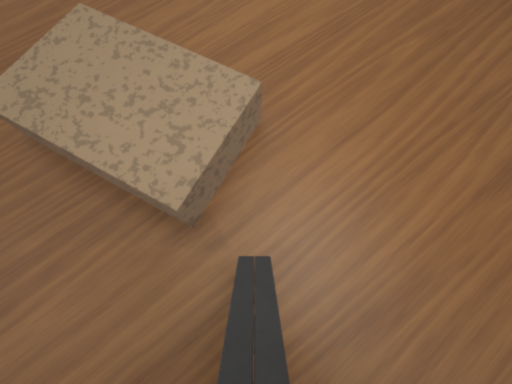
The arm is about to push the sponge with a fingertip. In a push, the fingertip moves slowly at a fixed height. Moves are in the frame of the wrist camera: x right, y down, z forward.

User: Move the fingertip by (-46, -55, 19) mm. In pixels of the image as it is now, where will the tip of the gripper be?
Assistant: (152, 135)

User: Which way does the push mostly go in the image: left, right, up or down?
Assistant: up

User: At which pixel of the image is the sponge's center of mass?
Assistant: (134, 111)

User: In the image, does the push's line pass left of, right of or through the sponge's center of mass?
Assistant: Through it

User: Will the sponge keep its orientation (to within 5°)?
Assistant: Yes

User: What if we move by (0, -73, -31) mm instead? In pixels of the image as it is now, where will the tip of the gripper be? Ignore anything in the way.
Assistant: (253, 27)

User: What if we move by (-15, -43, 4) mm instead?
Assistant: (215, 156)
